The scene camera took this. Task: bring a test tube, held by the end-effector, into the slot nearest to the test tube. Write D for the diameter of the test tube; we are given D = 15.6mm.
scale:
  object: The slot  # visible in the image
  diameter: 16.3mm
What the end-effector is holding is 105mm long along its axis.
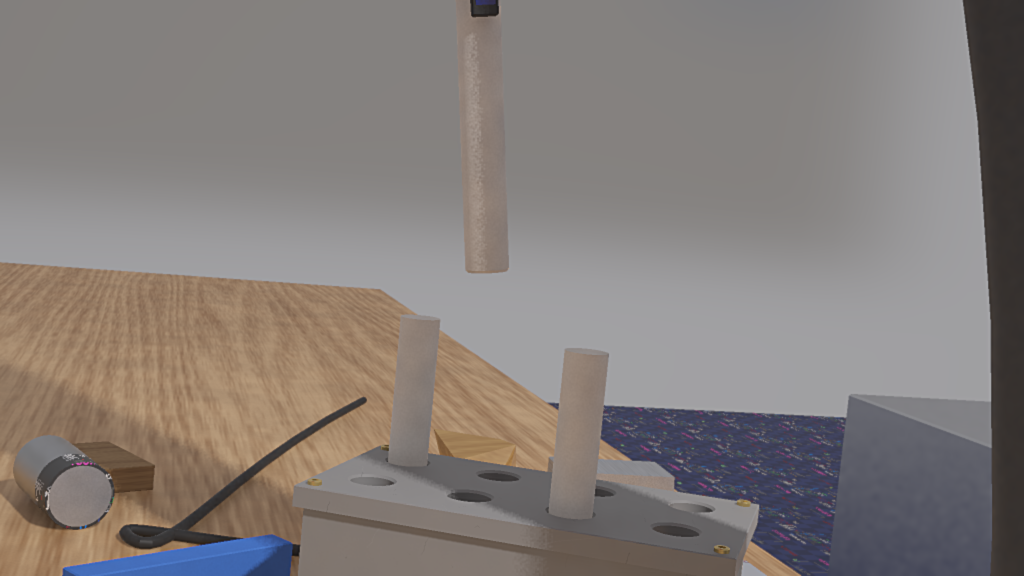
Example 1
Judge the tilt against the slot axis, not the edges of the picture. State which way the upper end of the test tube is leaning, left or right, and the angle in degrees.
Left, 7 degrees

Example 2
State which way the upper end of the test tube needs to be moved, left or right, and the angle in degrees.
Right, 7 degrees

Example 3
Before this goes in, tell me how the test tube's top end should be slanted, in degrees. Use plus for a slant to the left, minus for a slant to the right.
-7°

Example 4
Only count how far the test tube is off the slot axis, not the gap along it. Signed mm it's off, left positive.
1.2 mm

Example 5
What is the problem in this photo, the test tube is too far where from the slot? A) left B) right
A

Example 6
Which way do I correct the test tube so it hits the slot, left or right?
right
